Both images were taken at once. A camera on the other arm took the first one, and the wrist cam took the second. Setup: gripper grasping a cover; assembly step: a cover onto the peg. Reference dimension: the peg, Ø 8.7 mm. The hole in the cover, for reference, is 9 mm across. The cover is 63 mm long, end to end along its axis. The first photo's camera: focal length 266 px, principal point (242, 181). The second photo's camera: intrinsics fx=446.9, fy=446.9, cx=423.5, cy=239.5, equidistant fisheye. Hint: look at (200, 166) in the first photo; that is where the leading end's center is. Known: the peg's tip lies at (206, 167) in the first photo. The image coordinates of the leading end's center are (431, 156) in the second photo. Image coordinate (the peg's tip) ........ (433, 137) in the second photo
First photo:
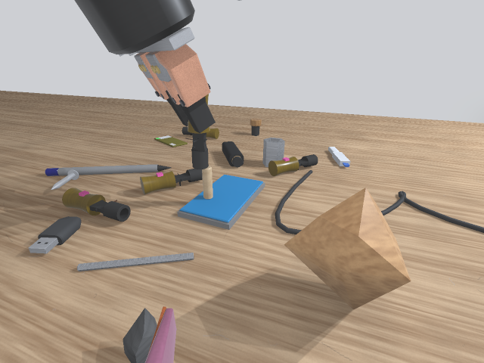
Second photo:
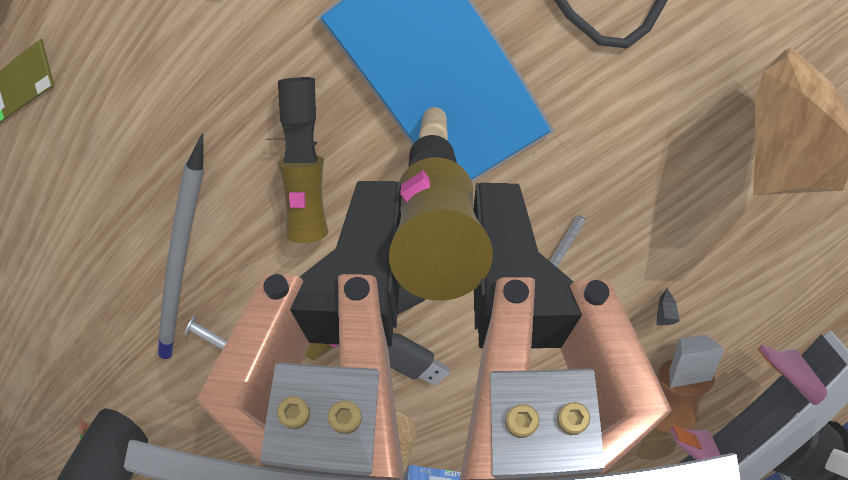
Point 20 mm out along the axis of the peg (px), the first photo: (205, 145)
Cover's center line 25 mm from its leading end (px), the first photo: (199, 138)
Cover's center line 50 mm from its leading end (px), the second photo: (438, 225)
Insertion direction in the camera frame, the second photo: [0.03, -0.45, 0.89]
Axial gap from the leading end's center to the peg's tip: 2 mm
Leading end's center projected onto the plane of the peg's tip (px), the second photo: (431, 155)
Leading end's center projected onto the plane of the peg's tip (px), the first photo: (200, 168)

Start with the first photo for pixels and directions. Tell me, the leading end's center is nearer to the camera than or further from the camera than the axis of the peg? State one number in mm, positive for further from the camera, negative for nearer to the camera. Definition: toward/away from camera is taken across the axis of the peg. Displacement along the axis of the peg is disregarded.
-2

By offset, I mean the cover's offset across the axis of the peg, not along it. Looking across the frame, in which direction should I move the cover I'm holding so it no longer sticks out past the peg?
To the right.

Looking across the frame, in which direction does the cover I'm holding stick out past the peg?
To the left.

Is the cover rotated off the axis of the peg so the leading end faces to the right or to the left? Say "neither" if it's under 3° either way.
neither

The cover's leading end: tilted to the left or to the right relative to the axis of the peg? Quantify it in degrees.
Left, 1.0°

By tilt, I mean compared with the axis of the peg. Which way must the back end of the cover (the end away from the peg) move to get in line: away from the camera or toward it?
Away from the camera

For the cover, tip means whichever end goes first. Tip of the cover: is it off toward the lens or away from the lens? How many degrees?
Away from the lens, 2.3°
